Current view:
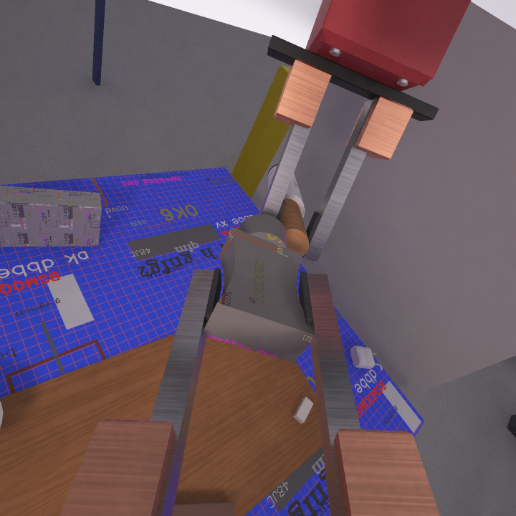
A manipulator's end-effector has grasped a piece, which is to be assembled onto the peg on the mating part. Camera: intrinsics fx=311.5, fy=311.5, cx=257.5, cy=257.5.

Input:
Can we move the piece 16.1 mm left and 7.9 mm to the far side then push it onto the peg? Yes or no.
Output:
No. That move goes the wrong way. Tilt the piece's rear end 7° to the near side, pivoting on its leading end. Move the piece 16.1 mm right and 7.9 mm to the far side. Then slide it straight on.
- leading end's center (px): (261, 235)
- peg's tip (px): (291, 245)
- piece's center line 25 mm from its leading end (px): (260, 262)
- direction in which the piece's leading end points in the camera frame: [0.03, -0.58, 0.81]
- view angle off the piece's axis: 31°
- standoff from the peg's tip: 1.7 mm
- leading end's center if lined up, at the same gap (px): (291, 246)
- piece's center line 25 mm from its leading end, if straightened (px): (260, 257)
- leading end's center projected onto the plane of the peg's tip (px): (261, 234)
